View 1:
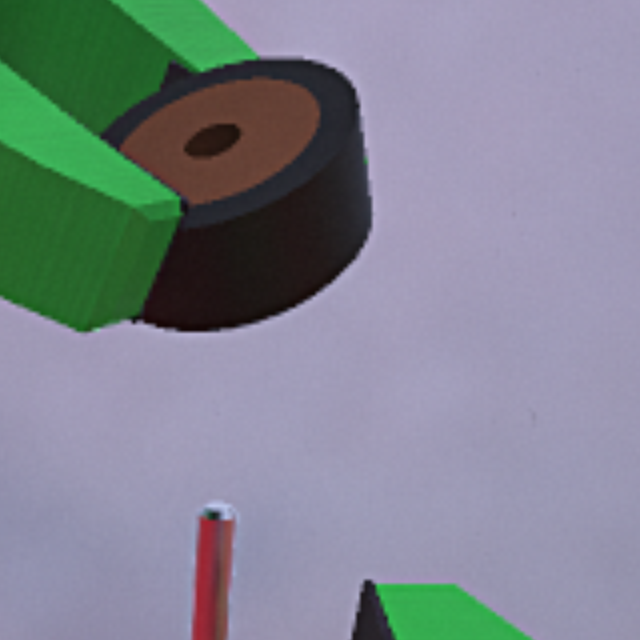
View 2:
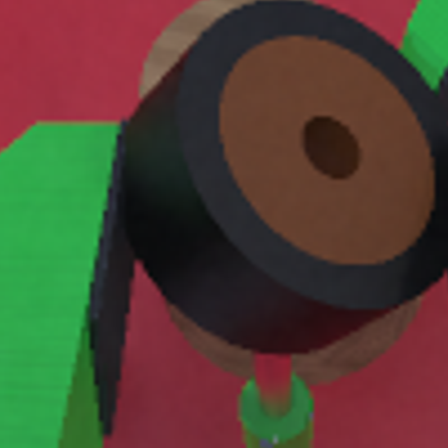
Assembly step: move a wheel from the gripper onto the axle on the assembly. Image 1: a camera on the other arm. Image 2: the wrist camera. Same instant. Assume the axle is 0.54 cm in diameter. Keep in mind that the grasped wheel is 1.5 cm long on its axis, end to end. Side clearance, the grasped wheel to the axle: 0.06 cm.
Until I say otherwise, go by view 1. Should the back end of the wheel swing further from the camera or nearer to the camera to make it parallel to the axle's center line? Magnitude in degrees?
further, 28 deg

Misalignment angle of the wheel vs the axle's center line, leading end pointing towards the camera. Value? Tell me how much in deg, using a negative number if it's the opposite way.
-28

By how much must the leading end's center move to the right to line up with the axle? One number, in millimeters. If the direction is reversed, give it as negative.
0

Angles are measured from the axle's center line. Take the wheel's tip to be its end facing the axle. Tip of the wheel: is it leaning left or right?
Right.

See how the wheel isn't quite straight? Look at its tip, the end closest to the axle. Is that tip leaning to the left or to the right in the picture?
Right
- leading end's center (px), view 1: x=237, y=248
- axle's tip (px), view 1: x=217, y=506
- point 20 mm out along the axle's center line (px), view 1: x=227, y=357
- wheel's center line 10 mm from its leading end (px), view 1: x=221, y=176
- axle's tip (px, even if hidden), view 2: x=269, y=318
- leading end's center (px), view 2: x=255, y=208
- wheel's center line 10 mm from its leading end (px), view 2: x=305, y=167
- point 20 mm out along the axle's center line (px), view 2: x=264, y=257
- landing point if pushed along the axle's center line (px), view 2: x=265, y=318
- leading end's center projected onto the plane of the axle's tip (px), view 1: x=220, y=505

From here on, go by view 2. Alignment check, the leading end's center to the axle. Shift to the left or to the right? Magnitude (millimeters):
0 mm
